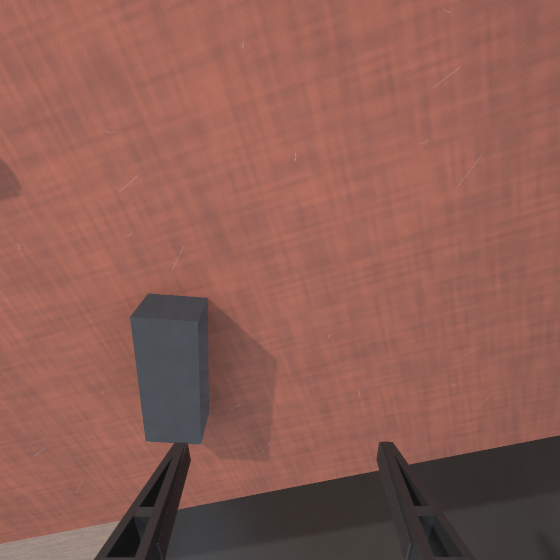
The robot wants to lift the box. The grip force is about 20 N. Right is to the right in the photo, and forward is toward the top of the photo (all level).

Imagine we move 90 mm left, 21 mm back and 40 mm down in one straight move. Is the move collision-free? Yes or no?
Yes
